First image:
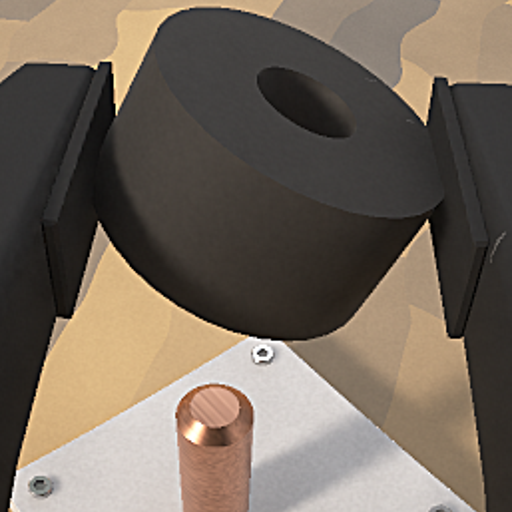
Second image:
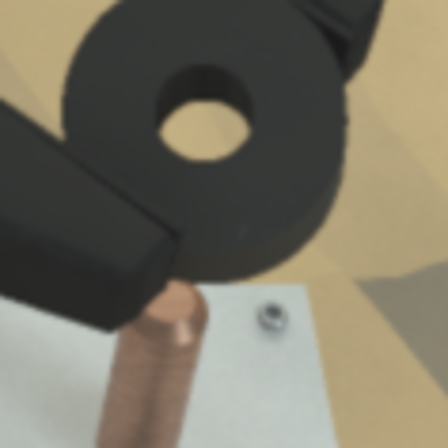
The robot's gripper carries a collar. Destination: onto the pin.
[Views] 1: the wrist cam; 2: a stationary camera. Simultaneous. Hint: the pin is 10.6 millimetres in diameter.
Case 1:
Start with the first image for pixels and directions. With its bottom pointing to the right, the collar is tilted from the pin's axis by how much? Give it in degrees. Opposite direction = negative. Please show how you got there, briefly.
Bottom at (232, 224)
10 mm back along its center line: (274, 155)
If it were straight, that would be at (233, 153)
The difference has a component of 41.8 px to the right
At about 9.95 px/mm, that's 41.8 / 9.95 = 4.2 mm
Its top leans asin(4.2 / 10) = 25° that way, so its bottom points to the left
Answer: -25

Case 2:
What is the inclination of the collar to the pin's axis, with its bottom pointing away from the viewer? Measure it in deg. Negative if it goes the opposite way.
-5
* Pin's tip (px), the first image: (214, 407)
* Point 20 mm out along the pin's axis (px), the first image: (214, 314)
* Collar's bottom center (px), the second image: (206, 147)
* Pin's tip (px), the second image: (168, 300)
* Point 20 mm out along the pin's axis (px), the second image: (190, 203)
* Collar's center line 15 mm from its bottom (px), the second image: (204, 116)
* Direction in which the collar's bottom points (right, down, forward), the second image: [0.12, 0.40, 0.91]
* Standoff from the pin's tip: 33.8 mm
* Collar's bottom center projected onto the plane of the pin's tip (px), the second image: (168, 314)
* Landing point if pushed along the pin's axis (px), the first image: (229, 400)
